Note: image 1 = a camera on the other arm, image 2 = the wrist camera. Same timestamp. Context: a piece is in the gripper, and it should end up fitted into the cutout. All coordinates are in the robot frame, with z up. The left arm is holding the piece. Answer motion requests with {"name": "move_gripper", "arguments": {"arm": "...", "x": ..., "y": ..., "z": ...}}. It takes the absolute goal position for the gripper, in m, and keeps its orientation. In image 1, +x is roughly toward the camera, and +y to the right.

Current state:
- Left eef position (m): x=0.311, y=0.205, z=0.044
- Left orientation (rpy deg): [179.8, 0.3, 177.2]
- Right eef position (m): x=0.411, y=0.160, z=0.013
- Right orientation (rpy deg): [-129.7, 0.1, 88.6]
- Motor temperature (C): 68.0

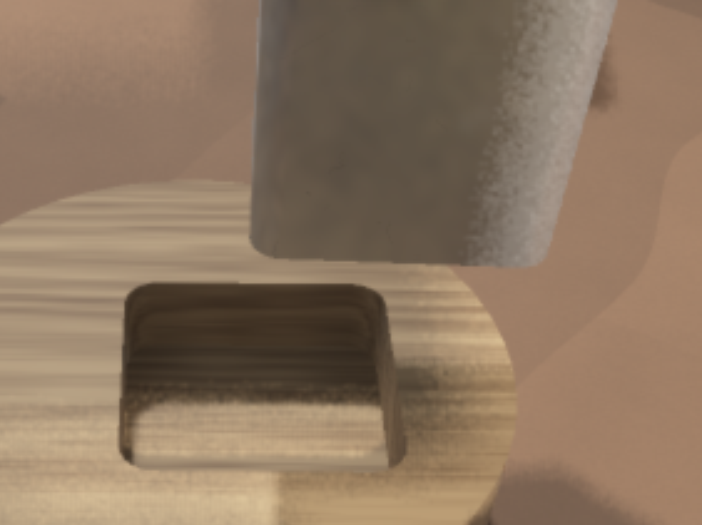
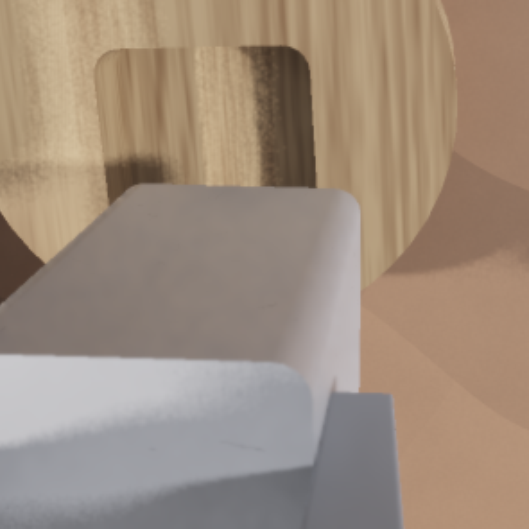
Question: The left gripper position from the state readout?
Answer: x=0.311, y=0.205, z=0.044
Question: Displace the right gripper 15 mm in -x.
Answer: {"name": "move_gripper", "arguments": {"arm": "right", "x": 0.396, "y": 0.160, "z": 0.013}}
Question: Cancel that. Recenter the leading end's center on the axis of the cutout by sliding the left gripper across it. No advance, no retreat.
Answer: {"name": "move_gripper", "arguments": {"arm": "left", "x": 0.320, "y": 0.191, "z": 0.044}}
